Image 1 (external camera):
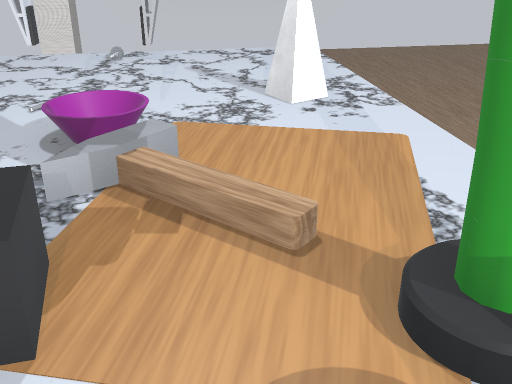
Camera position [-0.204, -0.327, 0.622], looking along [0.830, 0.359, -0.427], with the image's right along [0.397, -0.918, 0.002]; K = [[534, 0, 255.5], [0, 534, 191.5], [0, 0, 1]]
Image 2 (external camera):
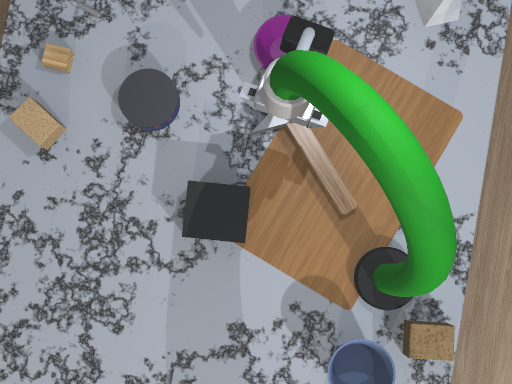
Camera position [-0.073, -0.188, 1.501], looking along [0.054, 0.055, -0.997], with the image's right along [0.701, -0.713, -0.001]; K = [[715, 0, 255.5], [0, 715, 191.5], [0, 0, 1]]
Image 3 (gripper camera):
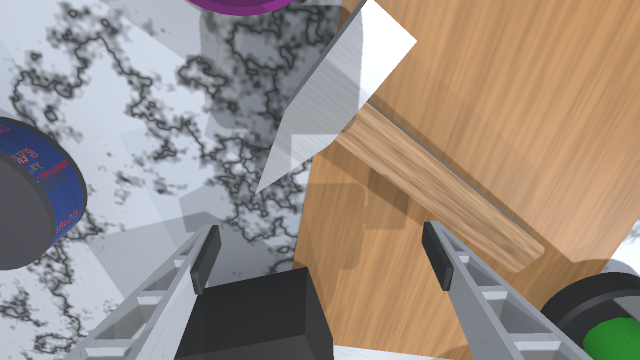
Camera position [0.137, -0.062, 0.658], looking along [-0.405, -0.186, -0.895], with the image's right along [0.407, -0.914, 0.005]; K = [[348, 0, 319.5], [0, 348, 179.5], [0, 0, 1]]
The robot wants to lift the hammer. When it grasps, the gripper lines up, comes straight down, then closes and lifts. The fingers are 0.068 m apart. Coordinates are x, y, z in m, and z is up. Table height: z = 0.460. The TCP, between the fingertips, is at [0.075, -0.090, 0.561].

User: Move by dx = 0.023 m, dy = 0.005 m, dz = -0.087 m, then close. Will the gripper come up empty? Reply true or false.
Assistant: false

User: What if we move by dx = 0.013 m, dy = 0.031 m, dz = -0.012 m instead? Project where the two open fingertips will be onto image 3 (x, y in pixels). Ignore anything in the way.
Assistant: [152, 154] and [354, 151]

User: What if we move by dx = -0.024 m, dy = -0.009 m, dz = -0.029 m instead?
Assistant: [241, 244] and [394, 242]

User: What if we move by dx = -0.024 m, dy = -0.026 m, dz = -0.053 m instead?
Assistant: [281, 225] and [413, 223]

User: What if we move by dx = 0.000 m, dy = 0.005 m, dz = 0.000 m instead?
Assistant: [205, 229] and [408, 226]

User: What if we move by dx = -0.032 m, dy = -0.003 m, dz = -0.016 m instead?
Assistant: [213, 271] and [377, 269]

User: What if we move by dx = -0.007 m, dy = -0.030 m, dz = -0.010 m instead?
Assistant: [296, 258] and [472, 256]

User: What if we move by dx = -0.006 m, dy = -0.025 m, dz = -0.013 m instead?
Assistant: [286, 248] and [460, 246]

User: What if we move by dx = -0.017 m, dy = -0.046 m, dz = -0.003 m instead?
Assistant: [325, 302] and [500, 300]
